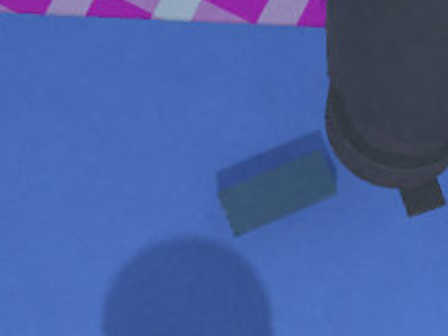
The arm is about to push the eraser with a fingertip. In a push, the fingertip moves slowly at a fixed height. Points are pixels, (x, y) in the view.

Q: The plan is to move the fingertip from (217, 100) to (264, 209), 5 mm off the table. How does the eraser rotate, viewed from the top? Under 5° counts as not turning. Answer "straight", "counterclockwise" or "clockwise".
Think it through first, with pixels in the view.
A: In the view, it goes mostly down.
The center of mass is at (277, 193).
The push's line passes left of the center of mass.
Pushing down, left of the center of mass, turns it counterclockwise.
Answer: counterclockwise
